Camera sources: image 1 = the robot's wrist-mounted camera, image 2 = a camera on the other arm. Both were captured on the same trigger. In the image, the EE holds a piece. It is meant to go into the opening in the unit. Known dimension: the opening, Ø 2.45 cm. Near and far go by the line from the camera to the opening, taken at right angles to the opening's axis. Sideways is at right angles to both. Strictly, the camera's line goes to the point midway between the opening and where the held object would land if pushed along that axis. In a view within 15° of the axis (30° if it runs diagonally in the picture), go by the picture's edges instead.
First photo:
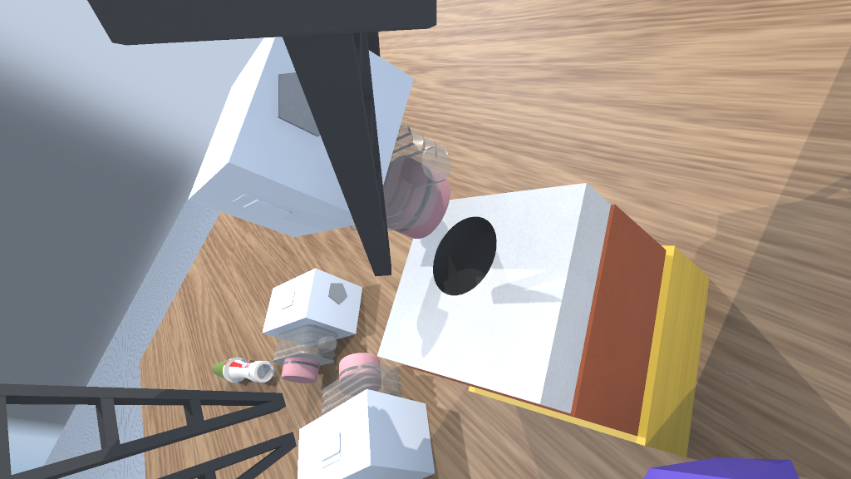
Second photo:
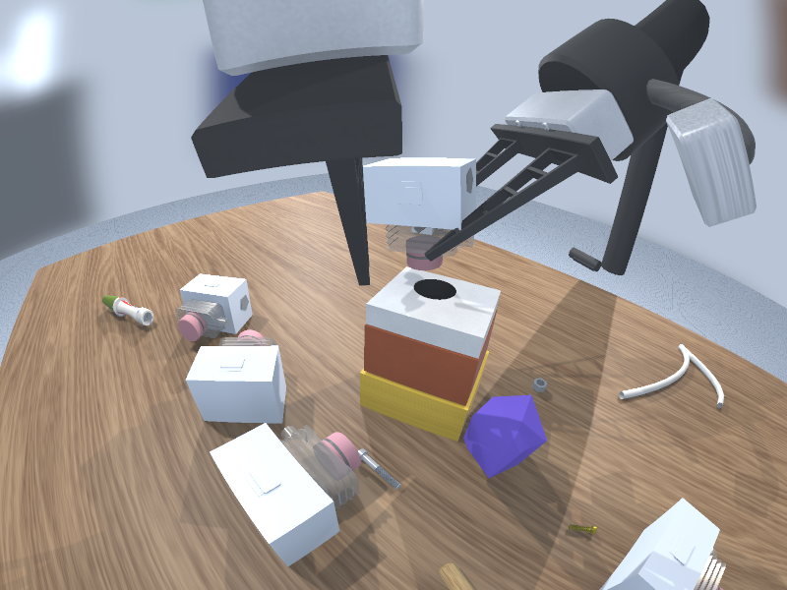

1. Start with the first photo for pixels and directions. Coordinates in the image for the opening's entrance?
(463,255)
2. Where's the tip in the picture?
(428,206)
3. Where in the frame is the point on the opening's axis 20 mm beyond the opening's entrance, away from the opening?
(412,227)
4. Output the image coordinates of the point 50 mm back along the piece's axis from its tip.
(271,134)
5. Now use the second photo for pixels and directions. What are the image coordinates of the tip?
(424,263)
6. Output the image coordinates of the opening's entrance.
(435,288)
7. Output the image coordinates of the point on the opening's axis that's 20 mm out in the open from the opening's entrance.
(439,256)
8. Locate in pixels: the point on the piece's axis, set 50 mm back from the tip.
(421,180)
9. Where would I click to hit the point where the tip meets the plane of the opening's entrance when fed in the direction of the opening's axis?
(423,275)
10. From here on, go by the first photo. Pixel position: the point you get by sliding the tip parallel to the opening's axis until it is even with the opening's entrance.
(447,217)
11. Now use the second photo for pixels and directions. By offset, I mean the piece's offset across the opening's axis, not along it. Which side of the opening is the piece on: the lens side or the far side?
the far side
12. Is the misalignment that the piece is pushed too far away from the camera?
Yes
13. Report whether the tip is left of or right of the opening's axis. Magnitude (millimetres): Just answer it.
left, 7.6 mm
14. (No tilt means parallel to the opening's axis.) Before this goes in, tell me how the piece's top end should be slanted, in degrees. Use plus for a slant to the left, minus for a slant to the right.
-7°
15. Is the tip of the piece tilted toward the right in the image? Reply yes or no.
yes
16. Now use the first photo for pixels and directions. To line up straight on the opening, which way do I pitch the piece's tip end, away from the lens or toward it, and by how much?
Away from the lens, 5°
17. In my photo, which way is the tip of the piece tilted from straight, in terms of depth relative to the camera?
Toward the camera
